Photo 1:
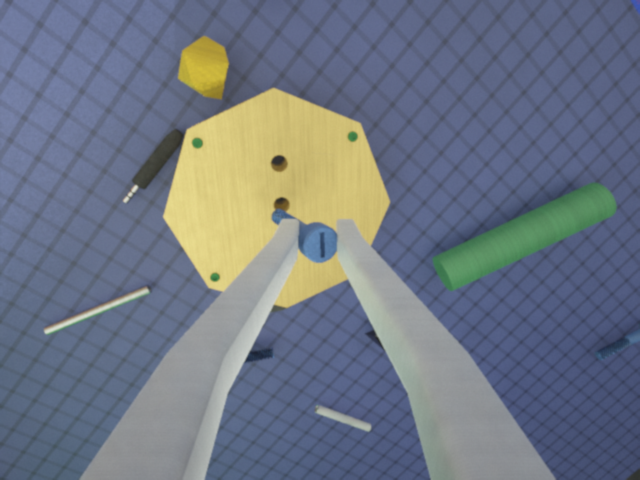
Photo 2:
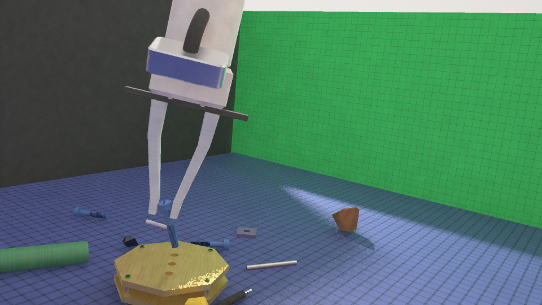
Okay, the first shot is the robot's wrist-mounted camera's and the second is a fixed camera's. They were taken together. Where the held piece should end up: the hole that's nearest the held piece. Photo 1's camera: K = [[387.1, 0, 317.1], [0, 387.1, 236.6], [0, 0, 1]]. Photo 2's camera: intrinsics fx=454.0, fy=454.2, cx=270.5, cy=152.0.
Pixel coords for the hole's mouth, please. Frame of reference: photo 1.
(281,205)
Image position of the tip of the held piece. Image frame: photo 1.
(278,216)
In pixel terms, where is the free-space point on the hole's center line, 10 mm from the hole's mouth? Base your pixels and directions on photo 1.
(282,210)
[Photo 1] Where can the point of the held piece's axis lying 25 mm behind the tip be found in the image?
(295,227)
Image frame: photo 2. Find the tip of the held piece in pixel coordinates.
(175,246)
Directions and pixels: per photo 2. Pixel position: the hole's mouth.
(171,263)
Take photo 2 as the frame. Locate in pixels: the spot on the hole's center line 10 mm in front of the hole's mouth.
(172,255)
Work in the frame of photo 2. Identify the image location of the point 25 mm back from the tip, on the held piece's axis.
(170,226)
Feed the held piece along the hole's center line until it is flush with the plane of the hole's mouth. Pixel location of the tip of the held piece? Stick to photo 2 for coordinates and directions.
(174,263)
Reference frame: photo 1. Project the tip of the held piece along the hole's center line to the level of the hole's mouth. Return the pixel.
(276,205)
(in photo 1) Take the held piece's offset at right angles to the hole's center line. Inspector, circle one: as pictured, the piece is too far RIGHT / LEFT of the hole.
Left
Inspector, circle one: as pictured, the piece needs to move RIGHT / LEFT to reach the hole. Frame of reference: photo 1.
Right
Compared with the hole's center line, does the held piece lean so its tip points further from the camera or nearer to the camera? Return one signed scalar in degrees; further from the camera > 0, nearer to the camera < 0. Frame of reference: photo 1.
1.5
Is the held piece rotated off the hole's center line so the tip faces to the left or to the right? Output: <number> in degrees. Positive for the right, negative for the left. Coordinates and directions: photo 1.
-15.8
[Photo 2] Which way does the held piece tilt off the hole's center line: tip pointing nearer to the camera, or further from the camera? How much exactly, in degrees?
2.2° further
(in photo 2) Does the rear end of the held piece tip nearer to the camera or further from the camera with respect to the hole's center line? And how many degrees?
2.2° nearer
